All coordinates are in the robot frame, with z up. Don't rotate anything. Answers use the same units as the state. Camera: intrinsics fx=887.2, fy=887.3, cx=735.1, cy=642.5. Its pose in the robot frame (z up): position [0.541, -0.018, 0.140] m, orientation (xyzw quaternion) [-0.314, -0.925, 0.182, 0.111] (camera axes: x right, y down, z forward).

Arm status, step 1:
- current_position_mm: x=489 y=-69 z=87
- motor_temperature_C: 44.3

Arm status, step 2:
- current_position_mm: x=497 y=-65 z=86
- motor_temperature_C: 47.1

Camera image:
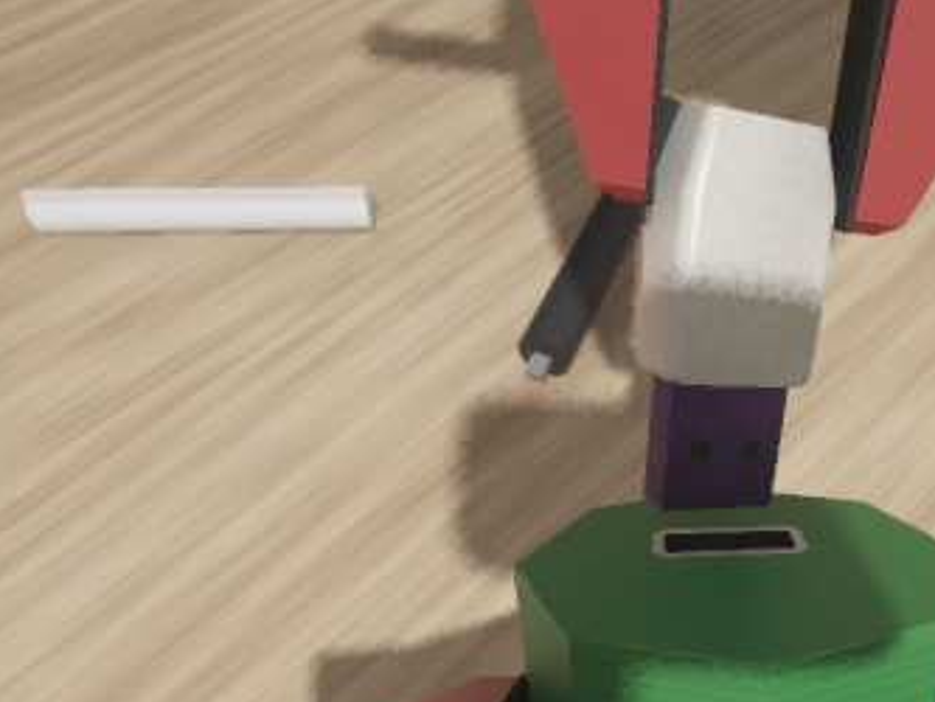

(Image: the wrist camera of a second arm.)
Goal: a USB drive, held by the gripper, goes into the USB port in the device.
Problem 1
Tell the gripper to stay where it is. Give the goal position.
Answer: x=497 y=-65 z=86
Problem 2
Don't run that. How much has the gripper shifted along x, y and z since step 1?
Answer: x=8 y=4 z=-1
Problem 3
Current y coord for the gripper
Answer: -65
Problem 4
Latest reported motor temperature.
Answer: 47.1 C
